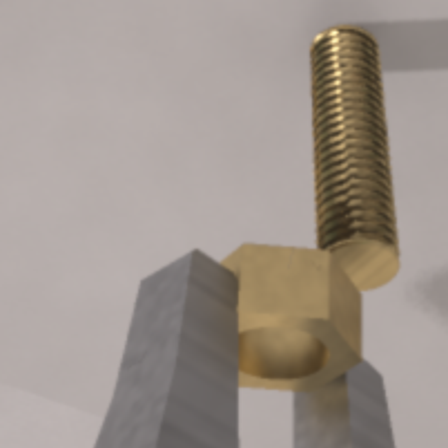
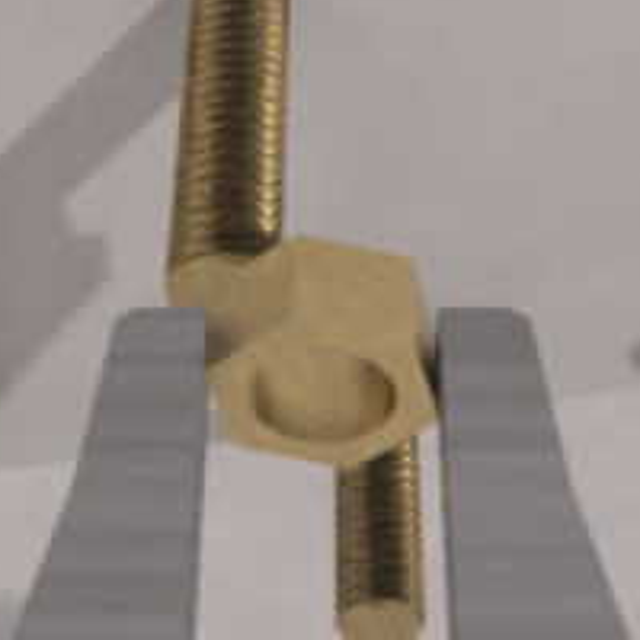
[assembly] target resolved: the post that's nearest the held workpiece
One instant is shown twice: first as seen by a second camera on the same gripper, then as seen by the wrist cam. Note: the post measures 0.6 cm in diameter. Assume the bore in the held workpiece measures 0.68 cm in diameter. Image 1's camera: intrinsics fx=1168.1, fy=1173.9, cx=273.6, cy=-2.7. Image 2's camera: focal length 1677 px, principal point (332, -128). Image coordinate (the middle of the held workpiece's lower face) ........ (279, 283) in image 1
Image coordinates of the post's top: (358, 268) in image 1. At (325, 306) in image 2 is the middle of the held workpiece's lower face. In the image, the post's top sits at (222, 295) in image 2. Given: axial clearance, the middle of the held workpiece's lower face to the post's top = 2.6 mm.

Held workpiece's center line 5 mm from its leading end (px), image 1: (276, 352)
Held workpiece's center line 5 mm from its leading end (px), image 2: (322, 395)
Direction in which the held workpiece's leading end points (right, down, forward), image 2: [0.02, -0.59, 0.81]
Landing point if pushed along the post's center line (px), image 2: (325, 260)
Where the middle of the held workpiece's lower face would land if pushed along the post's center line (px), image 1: (279, 251)
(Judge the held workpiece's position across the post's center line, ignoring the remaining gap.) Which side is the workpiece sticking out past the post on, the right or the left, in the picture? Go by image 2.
right
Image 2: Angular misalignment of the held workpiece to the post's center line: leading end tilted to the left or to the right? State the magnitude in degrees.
2° right
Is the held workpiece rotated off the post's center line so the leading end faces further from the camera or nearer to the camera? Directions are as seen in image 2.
Further
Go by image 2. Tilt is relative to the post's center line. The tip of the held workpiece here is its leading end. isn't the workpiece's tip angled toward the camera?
no
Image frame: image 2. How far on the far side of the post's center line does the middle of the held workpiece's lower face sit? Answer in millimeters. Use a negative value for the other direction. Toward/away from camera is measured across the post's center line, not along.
-3.1
